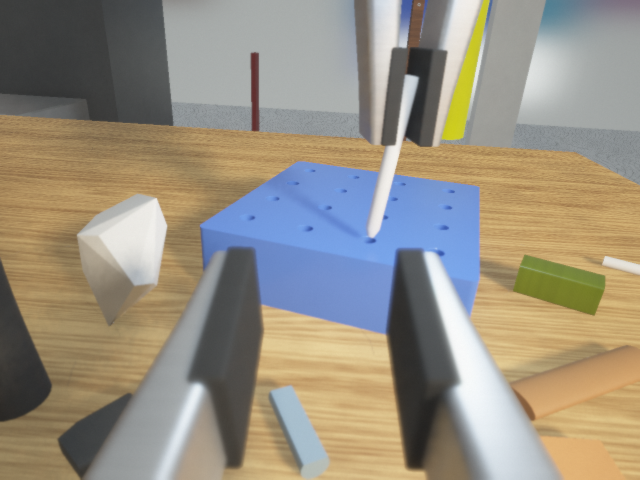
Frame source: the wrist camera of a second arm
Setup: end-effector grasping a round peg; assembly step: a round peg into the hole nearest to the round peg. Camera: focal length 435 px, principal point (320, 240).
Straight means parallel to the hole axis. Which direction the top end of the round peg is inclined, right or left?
It is inclined to the right.

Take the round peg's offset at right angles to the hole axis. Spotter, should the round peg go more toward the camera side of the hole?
No

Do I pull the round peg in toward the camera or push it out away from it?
Push it out away from the camera, 3.5 mm.

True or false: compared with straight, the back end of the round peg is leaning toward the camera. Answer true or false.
false

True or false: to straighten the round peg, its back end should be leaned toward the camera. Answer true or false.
true

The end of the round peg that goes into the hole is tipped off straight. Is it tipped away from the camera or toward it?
toward

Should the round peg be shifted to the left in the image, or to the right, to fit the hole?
It should be shifted to the left.
